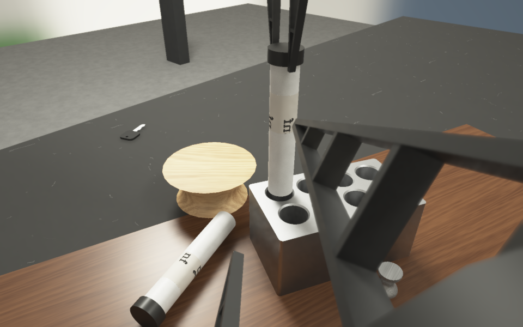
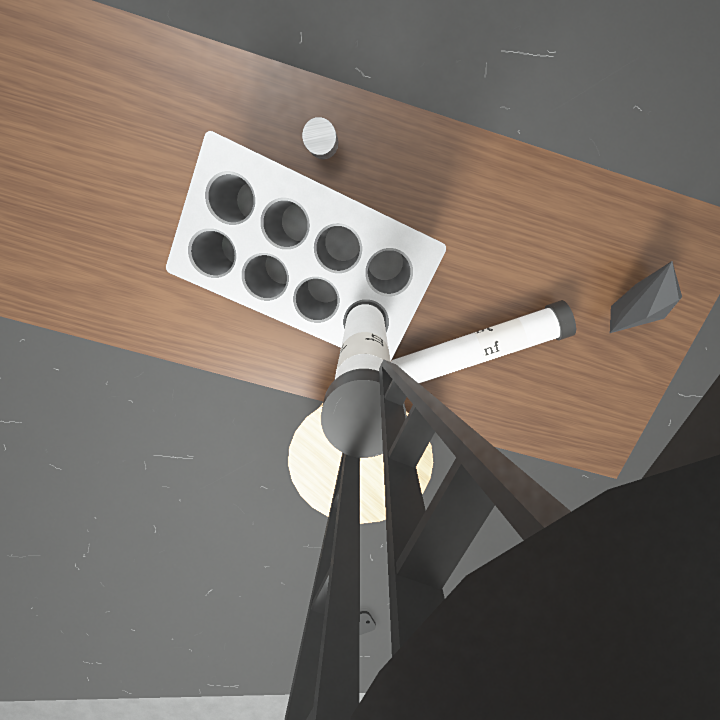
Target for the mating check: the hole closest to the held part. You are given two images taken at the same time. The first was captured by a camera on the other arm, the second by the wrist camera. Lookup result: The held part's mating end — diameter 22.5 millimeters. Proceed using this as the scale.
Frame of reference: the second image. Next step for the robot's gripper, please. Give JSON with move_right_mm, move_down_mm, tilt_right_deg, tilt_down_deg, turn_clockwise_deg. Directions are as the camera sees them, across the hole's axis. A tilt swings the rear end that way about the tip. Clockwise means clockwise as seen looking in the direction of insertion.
{"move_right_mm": 0.5, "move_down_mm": 0.2, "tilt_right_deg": 0, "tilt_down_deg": 0, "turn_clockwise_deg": 0}
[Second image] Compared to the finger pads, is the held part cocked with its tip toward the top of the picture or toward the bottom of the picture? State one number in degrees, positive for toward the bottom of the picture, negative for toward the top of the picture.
0.0
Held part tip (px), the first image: (280, 189)
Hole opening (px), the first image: (279, 192)
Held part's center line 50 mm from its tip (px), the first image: (282, 142)
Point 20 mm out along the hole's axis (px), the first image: (280, 174)
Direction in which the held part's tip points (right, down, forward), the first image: [0.00, 0.84, 0.54]
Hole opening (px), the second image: (366, 322)
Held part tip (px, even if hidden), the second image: (365, 322)
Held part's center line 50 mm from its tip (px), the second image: (364, 347)
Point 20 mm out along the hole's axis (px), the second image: (366, 330)
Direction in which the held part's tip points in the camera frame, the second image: [0.01, -0.33, 0.94]
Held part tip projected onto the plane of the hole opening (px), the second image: (365, 321)
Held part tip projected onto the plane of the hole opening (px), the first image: (280, 192)
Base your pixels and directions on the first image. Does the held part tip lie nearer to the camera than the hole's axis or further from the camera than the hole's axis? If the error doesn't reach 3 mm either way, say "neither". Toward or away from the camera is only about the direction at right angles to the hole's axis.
neither
